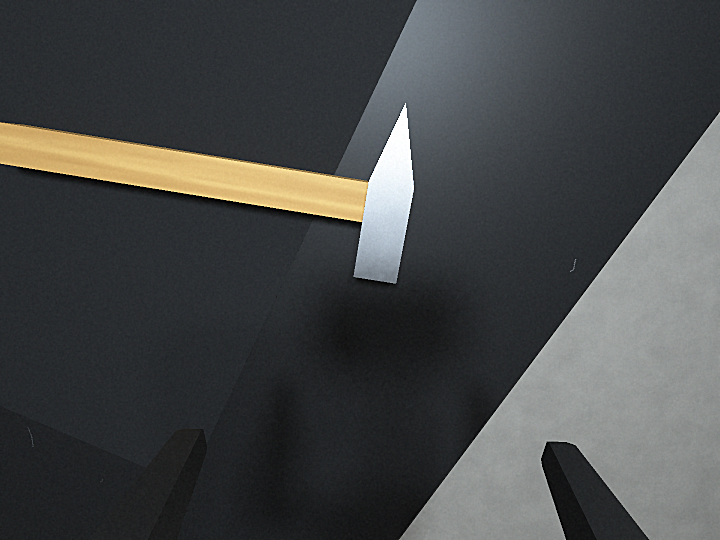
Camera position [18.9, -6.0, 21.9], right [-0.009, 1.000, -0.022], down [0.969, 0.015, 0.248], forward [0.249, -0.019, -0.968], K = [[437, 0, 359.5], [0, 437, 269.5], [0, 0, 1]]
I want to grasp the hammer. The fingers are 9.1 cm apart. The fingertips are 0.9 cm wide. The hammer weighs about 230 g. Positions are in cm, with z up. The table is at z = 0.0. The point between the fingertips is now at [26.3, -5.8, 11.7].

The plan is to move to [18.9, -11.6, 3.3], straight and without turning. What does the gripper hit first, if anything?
Nothing

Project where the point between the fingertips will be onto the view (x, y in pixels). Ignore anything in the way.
[234, 157]

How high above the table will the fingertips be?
3.3 cm
